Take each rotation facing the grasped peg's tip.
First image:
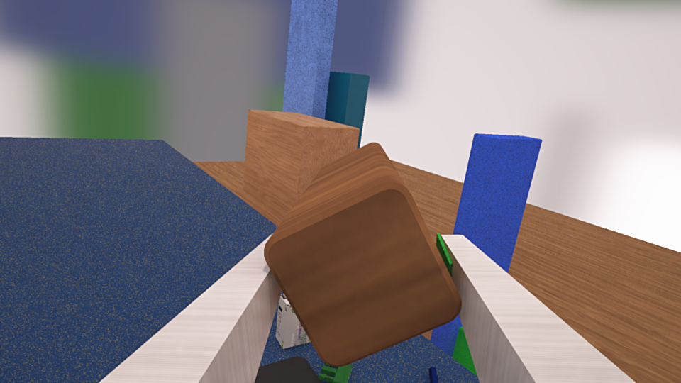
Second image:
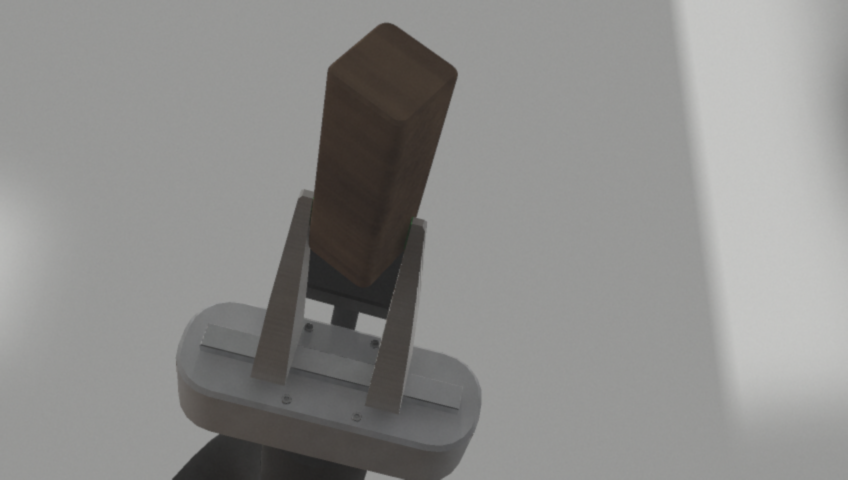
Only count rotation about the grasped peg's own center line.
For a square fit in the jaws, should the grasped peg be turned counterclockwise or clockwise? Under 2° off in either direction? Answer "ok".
Counterclockwise
